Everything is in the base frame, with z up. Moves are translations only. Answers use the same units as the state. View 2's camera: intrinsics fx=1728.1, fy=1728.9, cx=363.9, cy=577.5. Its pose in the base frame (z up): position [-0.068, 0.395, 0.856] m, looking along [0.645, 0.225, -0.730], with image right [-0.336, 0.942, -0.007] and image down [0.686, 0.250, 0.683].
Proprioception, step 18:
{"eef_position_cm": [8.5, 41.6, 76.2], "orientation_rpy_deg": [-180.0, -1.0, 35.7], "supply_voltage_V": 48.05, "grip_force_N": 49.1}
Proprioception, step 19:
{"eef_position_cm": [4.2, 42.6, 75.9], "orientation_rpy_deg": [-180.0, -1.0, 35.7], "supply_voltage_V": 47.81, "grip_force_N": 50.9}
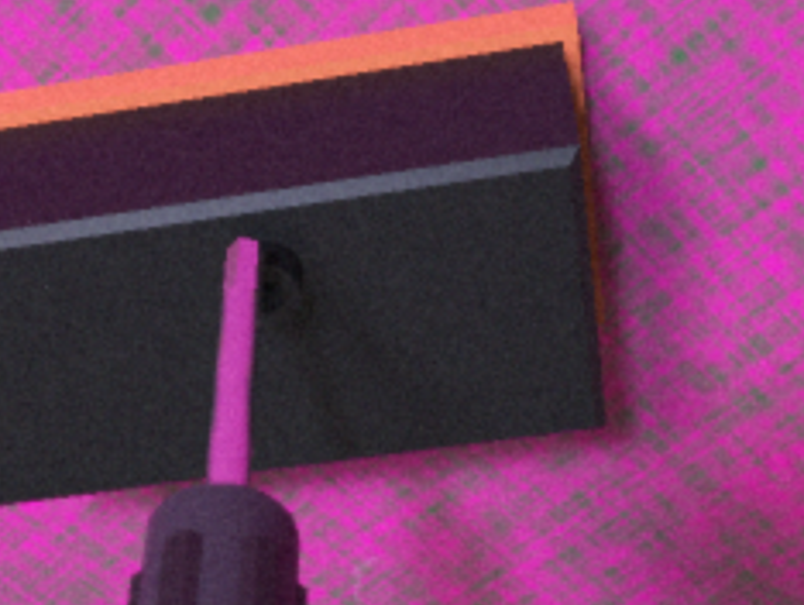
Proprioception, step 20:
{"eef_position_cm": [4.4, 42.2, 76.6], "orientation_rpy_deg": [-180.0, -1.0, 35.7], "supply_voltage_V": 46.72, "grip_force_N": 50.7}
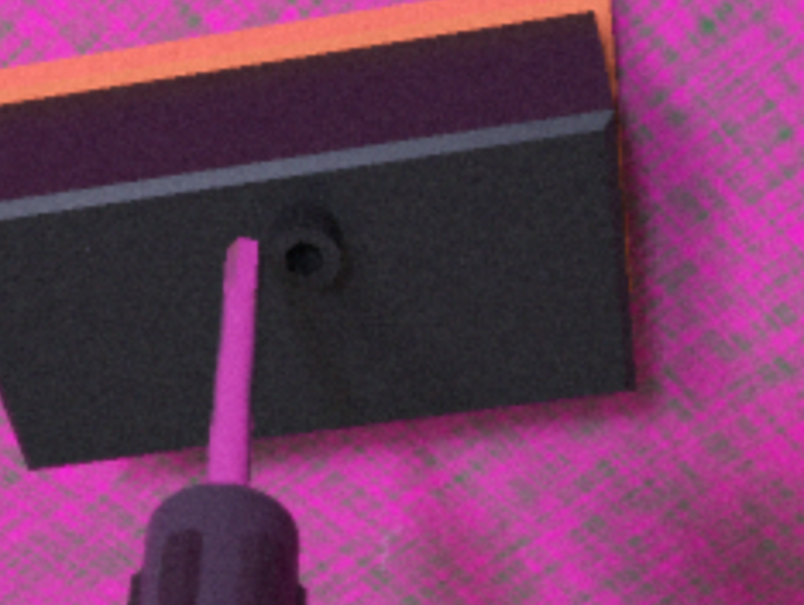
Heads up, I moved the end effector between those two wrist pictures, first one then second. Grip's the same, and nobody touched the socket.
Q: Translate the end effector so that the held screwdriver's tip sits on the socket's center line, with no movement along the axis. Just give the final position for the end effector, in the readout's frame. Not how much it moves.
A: [4.9, 43.1, 76.6]
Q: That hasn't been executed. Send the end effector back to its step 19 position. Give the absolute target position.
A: [4.2, 42.6, 75.9]
